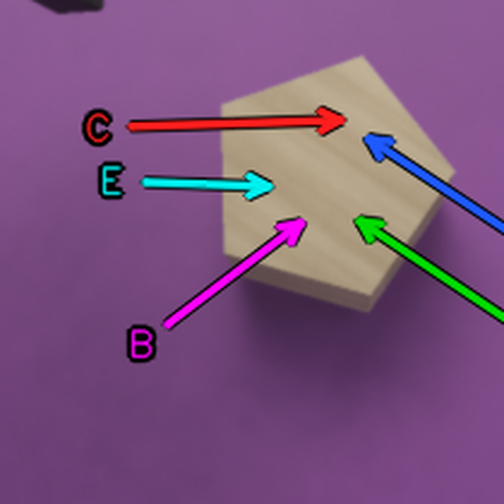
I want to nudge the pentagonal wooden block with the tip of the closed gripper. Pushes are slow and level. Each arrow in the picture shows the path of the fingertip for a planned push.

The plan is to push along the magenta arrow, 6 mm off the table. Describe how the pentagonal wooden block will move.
It slides along with almost no turn.
